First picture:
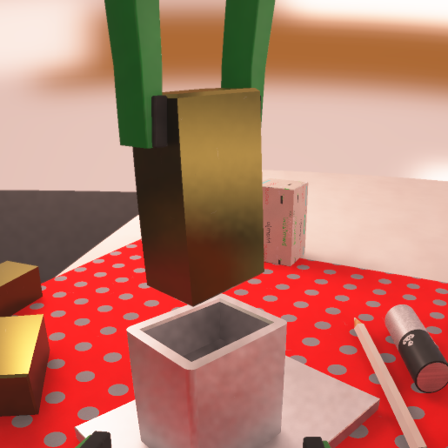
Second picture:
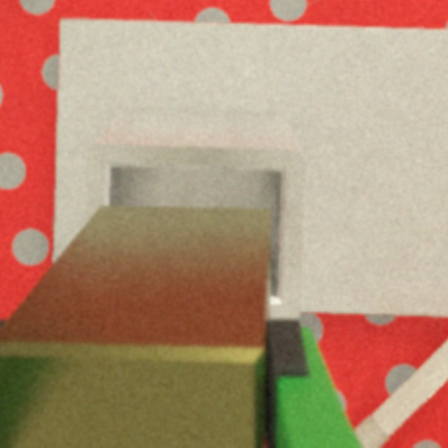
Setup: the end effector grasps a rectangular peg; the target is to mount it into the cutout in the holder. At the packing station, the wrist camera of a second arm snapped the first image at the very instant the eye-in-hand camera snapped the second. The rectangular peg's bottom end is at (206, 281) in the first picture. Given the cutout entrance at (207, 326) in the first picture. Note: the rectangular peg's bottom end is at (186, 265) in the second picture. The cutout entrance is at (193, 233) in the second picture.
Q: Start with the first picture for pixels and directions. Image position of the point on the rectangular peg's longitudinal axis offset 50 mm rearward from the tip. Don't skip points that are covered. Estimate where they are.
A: (197, 143)

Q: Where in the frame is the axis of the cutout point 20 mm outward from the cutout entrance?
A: (206, 277)

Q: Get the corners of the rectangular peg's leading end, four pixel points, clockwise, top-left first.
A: (152, 287), (217, 260), (259, 274), (193, 307)

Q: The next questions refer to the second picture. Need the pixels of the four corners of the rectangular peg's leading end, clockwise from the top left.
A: (107, 209), (265, 212), (265, 322), (107, 318)

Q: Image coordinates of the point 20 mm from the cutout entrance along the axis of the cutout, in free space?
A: (189, 262)

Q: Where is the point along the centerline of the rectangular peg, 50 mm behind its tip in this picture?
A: (145, 381)

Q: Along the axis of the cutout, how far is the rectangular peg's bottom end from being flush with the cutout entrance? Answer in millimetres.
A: 19.0 mm

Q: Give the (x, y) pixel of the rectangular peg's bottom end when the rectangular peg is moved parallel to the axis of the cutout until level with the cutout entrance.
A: (190, 237)

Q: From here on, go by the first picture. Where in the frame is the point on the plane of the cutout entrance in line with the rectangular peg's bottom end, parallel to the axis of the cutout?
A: (207, 327)

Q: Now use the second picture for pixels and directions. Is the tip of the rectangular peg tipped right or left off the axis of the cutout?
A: right

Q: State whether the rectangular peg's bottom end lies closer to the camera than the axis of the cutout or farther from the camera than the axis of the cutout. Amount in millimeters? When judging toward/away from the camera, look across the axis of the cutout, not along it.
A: farther, 1.0 mm

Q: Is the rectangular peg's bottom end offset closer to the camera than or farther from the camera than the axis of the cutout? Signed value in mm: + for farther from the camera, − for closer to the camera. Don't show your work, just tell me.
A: 1.0

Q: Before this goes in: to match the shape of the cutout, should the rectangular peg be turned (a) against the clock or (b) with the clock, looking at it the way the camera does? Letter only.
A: b

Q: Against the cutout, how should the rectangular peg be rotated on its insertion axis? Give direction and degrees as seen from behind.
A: Clockwise 1.7°
